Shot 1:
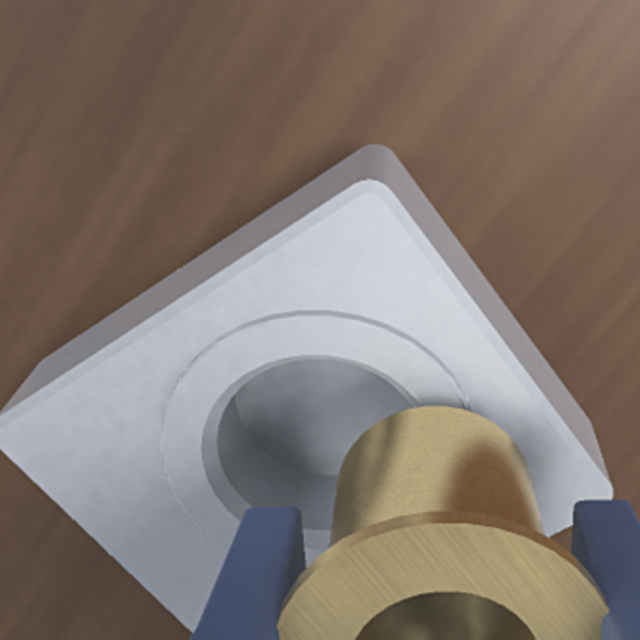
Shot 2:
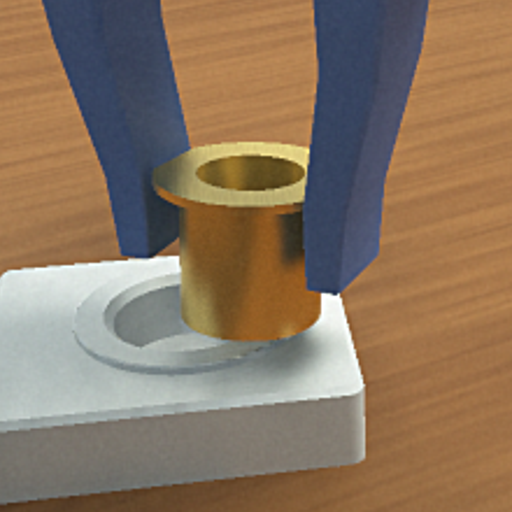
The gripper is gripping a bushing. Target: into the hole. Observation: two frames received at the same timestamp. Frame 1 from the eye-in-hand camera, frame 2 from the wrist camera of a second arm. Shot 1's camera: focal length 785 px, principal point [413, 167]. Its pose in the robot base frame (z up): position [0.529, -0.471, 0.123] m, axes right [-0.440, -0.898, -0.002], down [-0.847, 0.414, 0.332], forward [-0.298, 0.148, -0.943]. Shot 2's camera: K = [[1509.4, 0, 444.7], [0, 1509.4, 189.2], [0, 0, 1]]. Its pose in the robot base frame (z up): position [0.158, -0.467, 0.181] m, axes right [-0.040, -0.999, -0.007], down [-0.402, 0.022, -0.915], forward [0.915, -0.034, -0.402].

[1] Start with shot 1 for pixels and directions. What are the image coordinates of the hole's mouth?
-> [319, 456]
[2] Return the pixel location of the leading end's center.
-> [434, 492]
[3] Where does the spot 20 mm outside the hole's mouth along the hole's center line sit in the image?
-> [302, 557]
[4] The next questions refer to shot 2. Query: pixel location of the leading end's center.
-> [251, 311]
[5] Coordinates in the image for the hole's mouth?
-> [188, 309]
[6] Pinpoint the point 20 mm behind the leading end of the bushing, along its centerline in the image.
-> [251, 225]
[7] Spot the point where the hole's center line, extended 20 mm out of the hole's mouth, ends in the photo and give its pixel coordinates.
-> [181, 228]
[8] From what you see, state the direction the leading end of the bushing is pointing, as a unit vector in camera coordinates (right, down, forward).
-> [-0.04, 0.94, 0.34]
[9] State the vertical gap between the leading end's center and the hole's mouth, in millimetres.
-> 4.7 mm
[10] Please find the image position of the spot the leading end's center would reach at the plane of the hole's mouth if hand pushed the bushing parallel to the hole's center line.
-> [252, 330]
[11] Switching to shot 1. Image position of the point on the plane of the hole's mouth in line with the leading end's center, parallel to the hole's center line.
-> [433, 471]
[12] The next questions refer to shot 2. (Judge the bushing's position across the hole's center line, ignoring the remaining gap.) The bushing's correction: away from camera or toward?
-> Away from the camera.
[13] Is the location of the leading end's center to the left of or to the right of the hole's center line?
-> Right
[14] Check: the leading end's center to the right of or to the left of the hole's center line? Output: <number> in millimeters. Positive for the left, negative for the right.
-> -13.6
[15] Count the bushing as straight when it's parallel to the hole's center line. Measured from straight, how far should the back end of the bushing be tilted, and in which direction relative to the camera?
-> 3.5°, toward the camera
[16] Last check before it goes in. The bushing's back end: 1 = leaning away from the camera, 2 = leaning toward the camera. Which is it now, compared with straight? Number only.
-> 1
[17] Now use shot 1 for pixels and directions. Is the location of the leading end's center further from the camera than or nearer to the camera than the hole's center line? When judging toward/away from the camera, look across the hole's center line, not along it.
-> Further
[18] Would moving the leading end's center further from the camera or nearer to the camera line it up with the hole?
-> Nearer
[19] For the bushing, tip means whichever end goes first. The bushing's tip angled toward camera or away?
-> away
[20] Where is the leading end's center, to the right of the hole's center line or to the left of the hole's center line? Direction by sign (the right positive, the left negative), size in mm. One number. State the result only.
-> 18.3
